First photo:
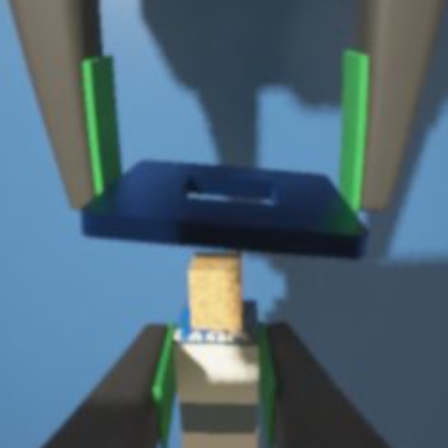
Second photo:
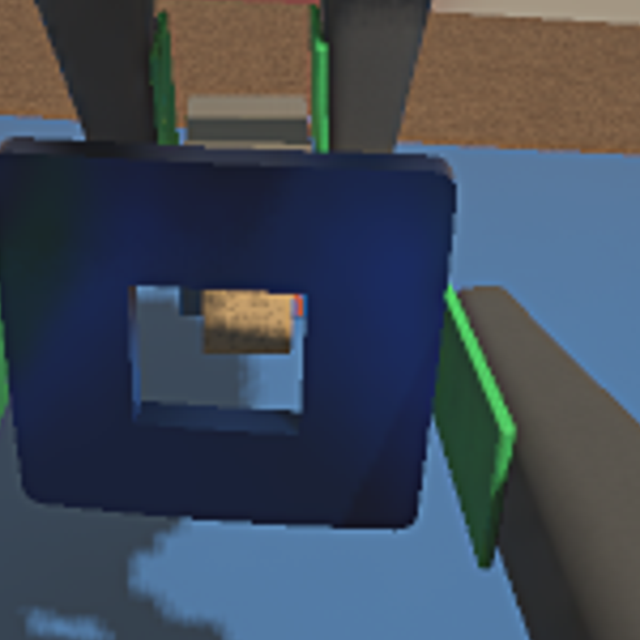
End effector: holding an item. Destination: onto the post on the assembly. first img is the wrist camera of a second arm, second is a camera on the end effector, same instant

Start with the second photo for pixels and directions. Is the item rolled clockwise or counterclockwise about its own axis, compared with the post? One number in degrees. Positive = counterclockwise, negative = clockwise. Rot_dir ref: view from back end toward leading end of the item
0
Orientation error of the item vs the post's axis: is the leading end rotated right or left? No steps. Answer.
right
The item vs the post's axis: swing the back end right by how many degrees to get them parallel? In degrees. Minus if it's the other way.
5
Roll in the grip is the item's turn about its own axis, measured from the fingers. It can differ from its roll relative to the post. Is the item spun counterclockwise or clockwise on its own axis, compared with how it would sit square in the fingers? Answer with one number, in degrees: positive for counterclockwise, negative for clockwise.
0
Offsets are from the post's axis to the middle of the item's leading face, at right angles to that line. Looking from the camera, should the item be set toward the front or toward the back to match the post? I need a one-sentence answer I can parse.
It should be set toward the back.
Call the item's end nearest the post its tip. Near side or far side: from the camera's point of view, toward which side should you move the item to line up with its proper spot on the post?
Far side
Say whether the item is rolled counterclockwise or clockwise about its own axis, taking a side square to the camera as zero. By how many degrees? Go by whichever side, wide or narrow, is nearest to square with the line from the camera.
counterclockwise, 9°
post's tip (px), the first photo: (216, 261)
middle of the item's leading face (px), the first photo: (228, 208)
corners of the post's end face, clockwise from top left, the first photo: (194, 252), (241, 252), (240, 271), (188, 270)
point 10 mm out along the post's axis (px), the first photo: (215, 218)
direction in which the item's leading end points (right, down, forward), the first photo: [-0.07, 0.95, 0.29]
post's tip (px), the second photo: (247, 317)
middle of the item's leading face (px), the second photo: (220, 341)
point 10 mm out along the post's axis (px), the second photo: (247, 363)
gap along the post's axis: 14 mm
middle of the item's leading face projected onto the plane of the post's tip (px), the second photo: (222, 277)
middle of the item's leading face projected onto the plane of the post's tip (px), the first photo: (229, 271)
